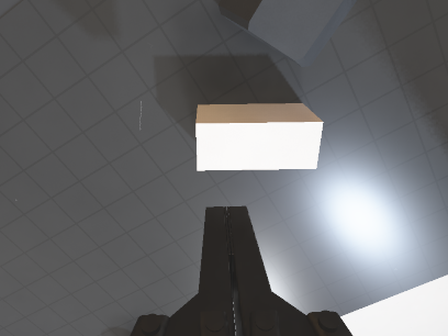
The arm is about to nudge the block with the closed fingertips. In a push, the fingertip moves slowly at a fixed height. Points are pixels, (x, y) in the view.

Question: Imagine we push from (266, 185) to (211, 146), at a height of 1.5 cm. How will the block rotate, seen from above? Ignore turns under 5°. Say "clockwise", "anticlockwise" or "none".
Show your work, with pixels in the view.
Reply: In the view, it goes mostly left.
The center of mass is at (253, 134).
The push's line passes below the center of mass.
Pushing left, below the center of mass, turns it clockwise.
Answer: clockwise
